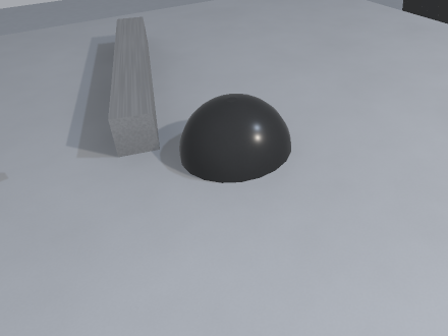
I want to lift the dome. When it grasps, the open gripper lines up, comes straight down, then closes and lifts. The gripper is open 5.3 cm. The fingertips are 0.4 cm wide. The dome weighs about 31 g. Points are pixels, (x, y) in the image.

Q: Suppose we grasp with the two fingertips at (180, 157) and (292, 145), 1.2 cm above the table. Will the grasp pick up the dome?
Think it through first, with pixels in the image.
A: Way in: clear.
The fingers overlap it by 1.1 cm from their tips.
They meet a corner or a slope.
That's too steep for friction to hold.
Answer: No
